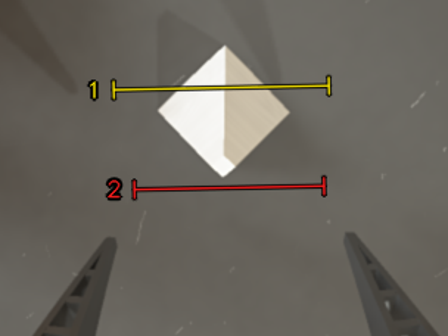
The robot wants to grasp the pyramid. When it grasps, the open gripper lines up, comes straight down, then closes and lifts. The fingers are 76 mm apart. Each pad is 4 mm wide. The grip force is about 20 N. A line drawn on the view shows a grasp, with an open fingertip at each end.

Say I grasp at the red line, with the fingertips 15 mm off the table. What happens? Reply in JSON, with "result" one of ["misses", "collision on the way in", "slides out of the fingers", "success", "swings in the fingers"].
{"result": "misses"}
